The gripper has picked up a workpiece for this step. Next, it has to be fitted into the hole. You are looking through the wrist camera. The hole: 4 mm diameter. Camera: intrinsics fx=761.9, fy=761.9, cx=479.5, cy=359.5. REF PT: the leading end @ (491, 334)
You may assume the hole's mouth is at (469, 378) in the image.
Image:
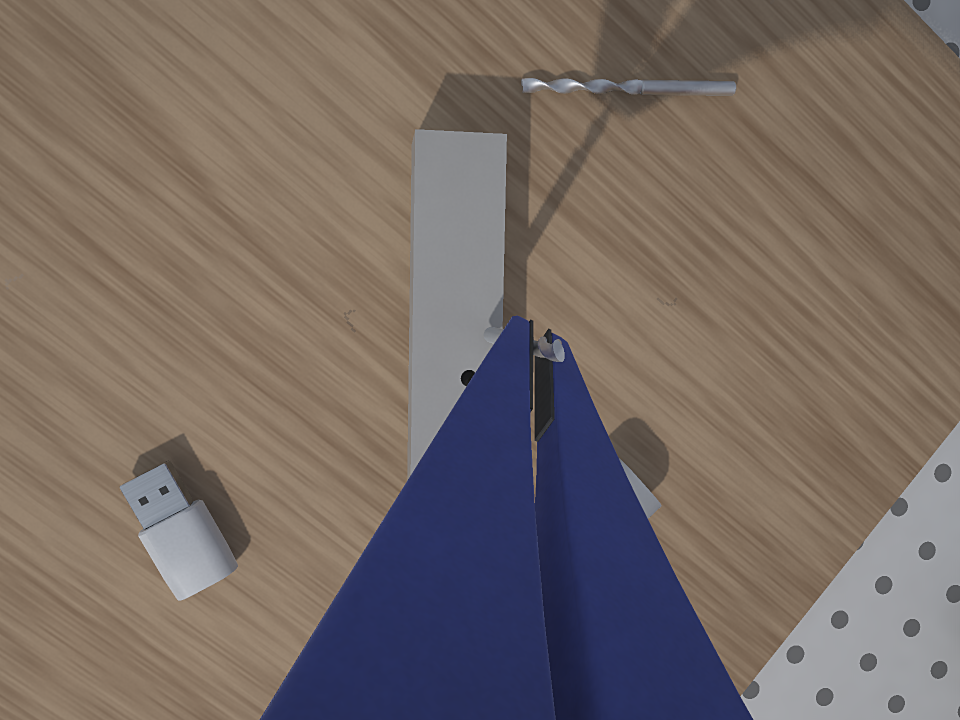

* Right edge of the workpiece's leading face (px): (498, 334)
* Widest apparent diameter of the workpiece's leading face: 16 px
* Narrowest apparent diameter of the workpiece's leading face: 15 px
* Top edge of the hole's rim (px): (469, 369)
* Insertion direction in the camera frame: [-0.14, -0.08, 0.99]
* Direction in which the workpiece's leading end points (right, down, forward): [-0.18, -0.08, 0.98]

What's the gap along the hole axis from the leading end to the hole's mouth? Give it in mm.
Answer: Unclear when looking along the axis: about 0 to 12 mm. A side view would settle it.
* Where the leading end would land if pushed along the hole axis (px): (489, 334)

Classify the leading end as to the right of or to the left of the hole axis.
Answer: Right

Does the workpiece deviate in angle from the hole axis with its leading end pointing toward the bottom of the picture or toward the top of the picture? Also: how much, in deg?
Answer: 0°

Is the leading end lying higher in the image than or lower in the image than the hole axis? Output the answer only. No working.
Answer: Higher

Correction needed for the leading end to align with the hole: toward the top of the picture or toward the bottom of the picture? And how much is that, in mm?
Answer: 10.4 mm down

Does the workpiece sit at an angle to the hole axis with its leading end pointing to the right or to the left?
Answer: Left

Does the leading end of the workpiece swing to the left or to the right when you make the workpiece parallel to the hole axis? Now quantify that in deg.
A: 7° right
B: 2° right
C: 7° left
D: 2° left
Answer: B
